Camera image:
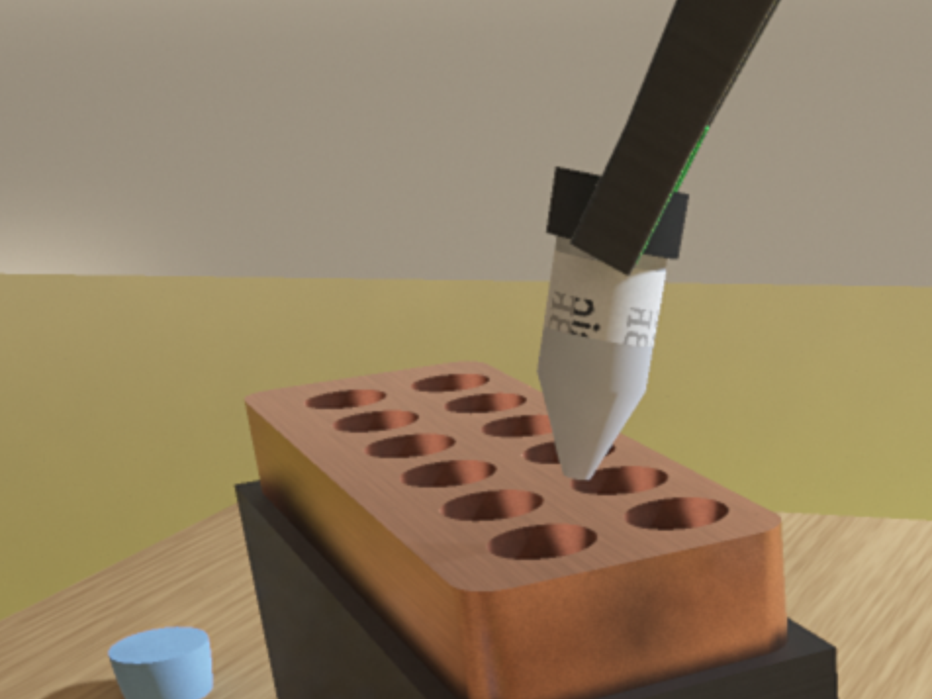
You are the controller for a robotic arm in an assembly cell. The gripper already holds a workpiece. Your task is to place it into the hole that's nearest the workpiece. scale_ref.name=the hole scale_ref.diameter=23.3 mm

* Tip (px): (576, 476)
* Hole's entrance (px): (542, 541)
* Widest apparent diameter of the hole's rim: 112 px
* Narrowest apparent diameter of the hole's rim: 35 px
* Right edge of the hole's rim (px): (597, 536)
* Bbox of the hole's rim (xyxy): [486, 523, 597, 560]
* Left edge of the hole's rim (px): (486, 546)
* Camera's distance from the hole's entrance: 34.1 cm
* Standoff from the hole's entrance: 13.1 mm
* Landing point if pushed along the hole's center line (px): (582, 536)
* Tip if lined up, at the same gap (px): (535, 481)
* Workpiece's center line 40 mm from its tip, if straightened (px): (555, 281)

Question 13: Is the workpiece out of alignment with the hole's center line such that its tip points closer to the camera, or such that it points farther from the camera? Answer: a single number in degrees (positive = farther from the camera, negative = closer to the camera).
-6

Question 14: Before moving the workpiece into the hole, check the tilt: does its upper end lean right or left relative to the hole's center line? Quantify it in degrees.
Right, 15°

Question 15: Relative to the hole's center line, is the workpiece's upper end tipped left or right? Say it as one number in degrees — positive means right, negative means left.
+15
